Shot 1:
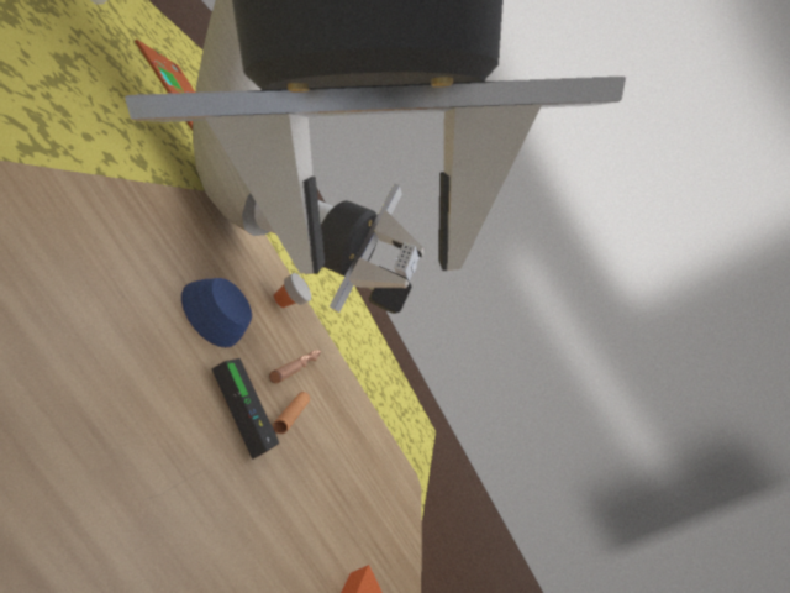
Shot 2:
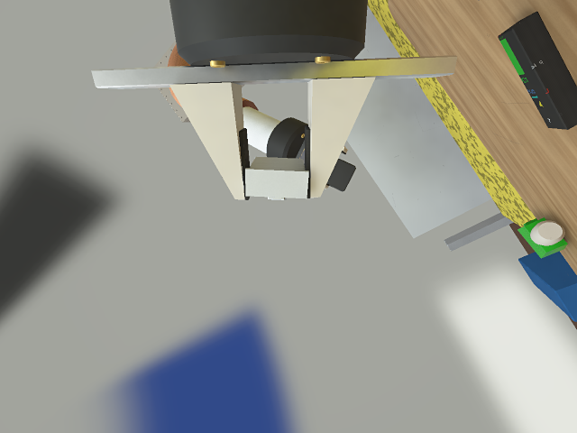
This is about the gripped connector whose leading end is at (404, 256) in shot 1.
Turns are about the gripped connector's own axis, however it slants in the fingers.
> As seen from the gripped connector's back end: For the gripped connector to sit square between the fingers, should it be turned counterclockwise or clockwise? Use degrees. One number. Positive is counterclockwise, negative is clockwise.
4
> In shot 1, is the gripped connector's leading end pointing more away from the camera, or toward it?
toward
